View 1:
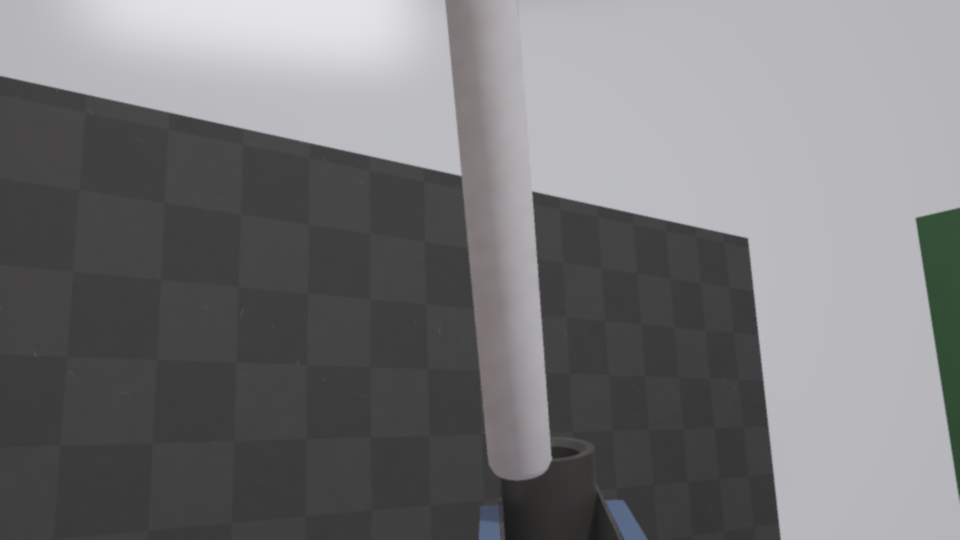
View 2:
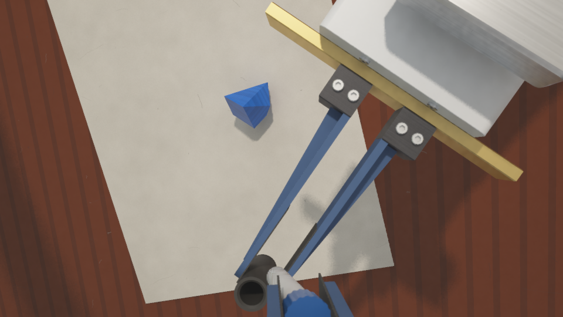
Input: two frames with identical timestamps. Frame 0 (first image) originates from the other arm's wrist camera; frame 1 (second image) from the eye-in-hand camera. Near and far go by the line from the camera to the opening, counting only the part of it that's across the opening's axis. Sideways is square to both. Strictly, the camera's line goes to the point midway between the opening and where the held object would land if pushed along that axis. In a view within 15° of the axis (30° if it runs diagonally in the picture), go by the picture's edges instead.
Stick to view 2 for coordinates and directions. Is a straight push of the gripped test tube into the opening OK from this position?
No. Tilt the gripped test tube's rear end 5° to the left and 11° away from the viewer, pivoting on its leading end. Move the gripped test tube 8 mm to the left and 11 mm away from the viewer. Then push it straight in.
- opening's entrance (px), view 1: (546, 448)
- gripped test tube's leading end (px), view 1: (520, 466)
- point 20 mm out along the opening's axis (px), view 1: (540, 323)
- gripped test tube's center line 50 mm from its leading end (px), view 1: (490, 113)
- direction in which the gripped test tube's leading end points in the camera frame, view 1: [0.09, 0.97, 0.24]
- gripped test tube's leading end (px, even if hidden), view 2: (277, 277)
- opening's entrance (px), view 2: (251, 294)
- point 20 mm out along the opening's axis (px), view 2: (244, 309)
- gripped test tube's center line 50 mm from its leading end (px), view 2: (288, 293)
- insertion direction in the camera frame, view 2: [0.07, -0.01, 1.00]
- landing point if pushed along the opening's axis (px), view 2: (277, 276)
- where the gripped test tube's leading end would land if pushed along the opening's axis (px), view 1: (520, 473)
